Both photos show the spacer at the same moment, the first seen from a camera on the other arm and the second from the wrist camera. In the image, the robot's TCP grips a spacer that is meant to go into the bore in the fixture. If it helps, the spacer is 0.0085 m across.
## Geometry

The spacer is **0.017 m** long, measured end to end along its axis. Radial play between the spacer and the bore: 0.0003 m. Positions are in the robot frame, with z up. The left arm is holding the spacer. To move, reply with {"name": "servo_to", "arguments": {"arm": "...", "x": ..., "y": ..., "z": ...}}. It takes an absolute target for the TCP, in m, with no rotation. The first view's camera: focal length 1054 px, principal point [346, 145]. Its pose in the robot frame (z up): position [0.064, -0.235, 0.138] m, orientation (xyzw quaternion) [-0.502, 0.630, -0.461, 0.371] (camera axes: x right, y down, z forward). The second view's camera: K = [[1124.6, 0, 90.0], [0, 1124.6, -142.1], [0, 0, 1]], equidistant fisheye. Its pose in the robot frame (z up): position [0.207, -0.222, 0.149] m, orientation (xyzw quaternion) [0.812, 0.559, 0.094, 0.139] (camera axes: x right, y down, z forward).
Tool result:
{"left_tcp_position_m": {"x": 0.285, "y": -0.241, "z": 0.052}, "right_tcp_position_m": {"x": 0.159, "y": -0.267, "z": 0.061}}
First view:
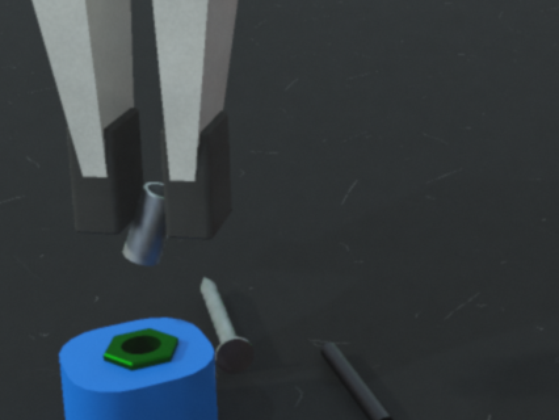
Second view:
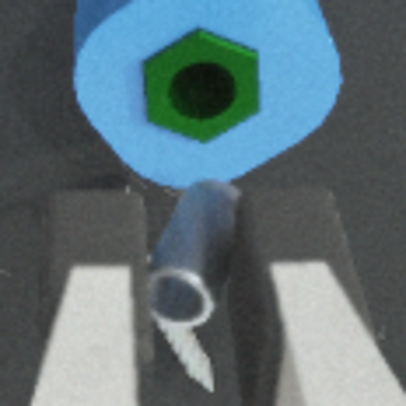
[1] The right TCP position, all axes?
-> {"x": 0.159, "y": -0.267, "z": 0.061}
